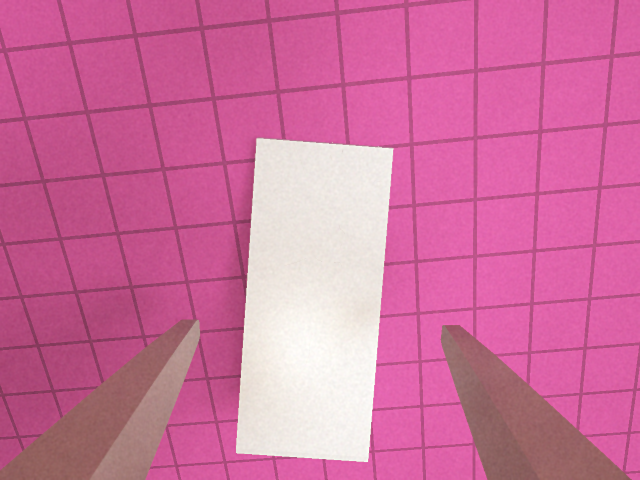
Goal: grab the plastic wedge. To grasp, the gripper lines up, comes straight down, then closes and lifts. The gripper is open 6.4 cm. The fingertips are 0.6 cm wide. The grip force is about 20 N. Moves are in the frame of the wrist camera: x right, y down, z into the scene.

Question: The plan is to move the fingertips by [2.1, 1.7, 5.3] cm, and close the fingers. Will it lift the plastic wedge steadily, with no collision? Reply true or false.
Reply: false

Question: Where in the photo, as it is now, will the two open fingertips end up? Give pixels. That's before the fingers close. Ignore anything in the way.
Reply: [291, 346] and [461, 349]

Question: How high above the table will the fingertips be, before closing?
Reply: 0.0 cm

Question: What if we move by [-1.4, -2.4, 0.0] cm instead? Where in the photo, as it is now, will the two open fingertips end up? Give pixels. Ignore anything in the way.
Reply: [145, 235] and [386, 240]

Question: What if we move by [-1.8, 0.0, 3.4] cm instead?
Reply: [172, 307] and [363, 311]

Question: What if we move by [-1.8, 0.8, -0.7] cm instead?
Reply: [118, 366] and [375, 371]

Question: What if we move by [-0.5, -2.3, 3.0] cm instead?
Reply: [206, 241] and [402, 245]

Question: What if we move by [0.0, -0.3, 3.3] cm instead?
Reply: [224, 299] and [416, 303]

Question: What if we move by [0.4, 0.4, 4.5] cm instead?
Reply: [243, 314] and [421, 318]

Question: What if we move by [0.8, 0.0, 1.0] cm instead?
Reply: [236, 320] and [460, 325]
